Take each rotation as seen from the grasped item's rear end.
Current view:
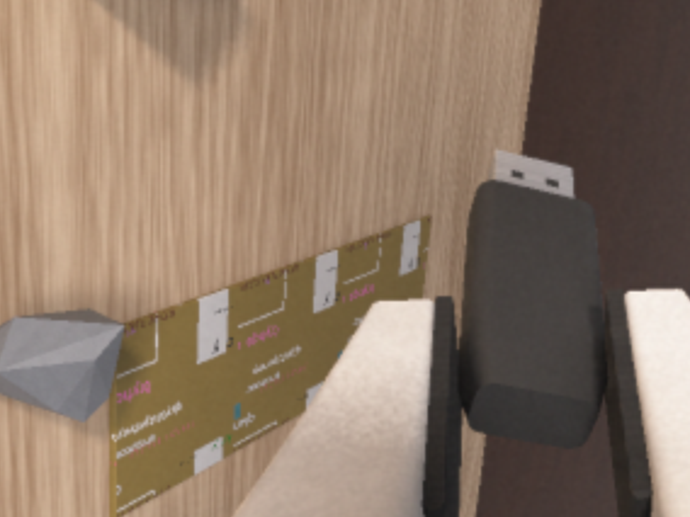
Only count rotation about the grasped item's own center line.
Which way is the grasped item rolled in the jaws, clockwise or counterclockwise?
Clockwise
